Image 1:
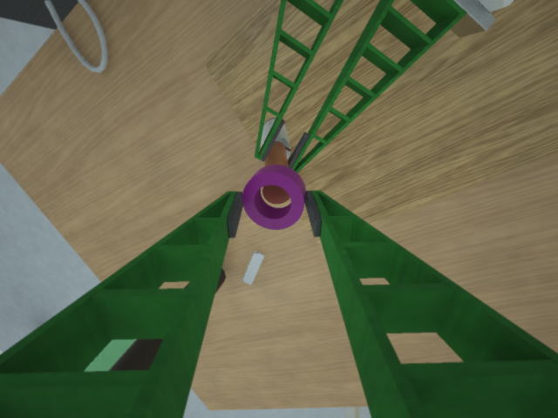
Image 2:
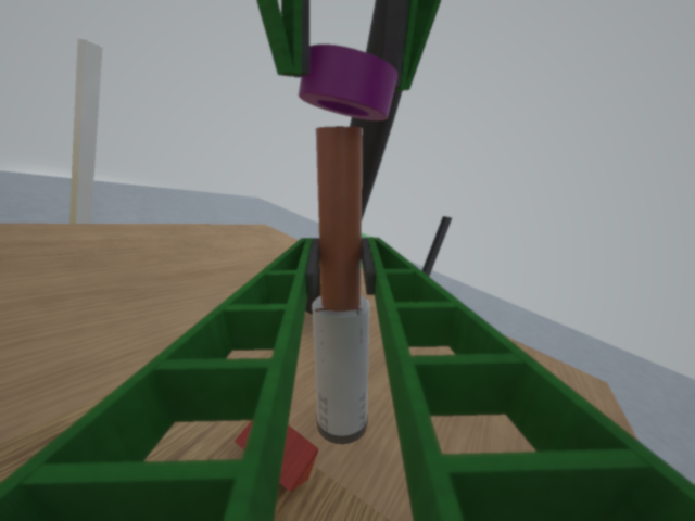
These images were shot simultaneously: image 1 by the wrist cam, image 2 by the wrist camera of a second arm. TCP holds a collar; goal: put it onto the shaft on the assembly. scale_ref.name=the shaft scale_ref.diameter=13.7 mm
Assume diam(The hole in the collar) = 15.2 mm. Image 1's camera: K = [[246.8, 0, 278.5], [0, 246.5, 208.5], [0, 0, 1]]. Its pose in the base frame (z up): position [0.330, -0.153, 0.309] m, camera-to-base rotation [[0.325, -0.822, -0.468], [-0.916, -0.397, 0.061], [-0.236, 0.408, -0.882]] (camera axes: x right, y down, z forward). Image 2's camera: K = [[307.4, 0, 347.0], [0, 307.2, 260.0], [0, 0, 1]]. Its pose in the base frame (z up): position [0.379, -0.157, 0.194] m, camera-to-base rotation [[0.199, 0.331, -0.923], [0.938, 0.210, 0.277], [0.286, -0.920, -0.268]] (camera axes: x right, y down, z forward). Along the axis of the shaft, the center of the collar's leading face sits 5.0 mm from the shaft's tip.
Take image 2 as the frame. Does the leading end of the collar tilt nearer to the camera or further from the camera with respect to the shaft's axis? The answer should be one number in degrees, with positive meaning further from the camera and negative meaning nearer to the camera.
0
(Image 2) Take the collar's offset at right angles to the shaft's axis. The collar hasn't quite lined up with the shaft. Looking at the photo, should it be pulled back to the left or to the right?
It should be pulled back to the left.
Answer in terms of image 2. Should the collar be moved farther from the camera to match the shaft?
Yes
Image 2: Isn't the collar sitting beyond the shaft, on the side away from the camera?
No
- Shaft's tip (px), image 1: [277, 191]
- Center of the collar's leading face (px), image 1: [277, 192]
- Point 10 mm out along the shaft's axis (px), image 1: [277, 202]
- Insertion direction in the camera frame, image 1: [-0.03, -0.53, 0.84]
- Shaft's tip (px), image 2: [339, 128]
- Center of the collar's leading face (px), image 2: [343, 108]
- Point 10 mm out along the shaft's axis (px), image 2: [338, 90]
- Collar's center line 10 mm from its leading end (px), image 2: [351, 68]
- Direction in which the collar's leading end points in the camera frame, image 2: [-0.22, 0.93, 0.29]
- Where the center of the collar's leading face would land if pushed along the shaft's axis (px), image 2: [343, 128]
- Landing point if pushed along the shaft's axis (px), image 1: [277, 187]
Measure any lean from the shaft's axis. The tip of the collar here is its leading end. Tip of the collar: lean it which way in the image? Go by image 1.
Left
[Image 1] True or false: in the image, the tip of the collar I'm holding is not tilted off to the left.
True
